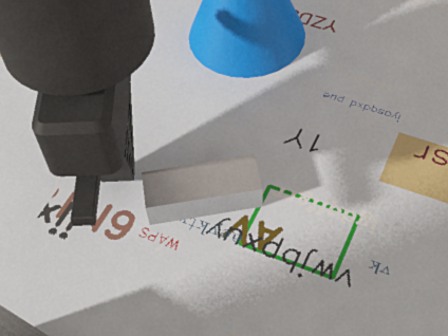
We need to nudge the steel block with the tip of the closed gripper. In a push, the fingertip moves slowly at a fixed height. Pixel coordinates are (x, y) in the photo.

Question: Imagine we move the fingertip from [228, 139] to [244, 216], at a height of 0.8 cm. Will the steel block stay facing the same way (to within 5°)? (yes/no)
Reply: no
